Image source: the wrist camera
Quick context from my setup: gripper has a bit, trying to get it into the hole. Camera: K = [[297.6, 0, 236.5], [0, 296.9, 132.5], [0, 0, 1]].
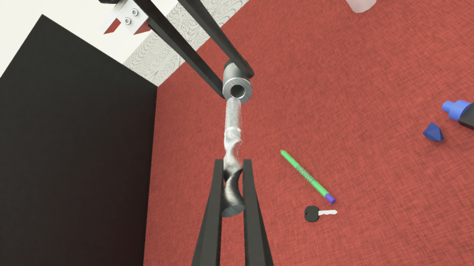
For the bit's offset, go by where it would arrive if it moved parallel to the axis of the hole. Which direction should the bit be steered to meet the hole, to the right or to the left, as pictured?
It should be steered to the right.

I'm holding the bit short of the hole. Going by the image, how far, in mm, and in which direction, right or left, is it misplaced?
3 mm, left

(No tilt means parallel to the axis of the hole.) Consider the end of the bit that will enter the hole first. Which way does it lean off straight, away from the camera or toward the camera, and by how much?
Away from the camera, 9°

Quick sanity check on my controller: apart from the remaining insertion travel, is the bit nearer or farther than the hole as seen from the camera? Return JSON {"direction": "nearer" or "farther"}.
{"direction": "farther"}
